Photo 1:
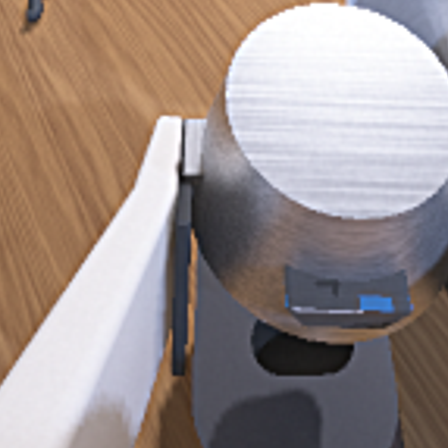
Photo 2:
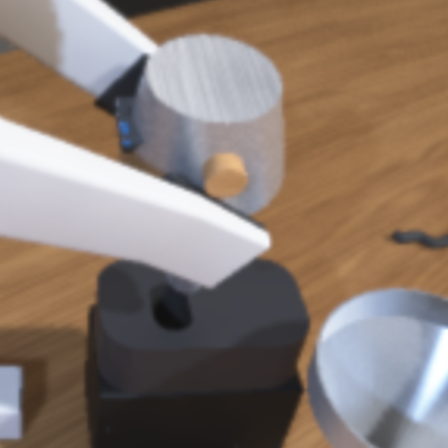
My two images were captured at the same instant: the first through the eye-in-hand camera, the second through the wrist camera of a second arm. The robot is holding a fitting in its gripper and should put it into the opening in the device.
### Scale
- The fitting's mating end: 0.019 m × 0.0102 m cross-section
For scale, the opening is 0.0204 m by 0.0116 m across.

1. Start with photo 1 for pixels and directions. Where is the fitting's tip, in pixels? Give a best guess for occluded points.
(294, 295)
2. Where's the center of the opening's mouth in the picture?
(301, 340)
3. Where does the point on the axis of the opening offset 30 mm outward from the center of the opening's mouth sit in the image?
(286, 272)
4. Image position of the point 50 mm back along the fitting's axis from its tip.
(325, 168)
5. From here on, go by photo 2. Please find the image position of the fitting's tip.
(183, 267)
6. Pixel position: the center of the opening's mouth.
(170, 306)
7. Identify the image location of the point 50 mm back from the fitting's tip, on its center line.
(204, 138)
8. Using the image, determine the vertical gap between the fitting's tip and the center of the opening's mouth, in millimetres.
16 mm
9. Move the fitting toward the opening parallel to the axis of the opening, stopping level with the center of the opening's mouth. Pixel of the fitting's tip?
(177, 306)
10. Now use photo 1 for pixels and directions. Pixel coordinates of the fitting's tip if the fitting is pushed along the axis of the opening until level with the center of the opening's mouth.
(301, 328)
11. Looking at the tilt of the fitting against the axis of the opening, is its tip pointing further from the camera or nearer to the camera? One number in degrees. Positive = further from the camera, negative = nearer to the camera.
+5
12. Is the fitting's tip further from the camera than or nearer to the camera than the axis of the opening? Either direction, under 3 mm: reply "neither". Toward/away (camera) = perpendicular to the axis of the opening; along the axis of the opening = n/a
neither
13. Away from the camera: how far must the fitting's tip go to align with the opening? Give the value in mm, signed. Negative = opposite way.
-2
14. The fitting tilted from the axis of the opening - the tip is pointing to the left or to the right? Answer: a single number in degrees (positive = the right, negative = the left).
-10
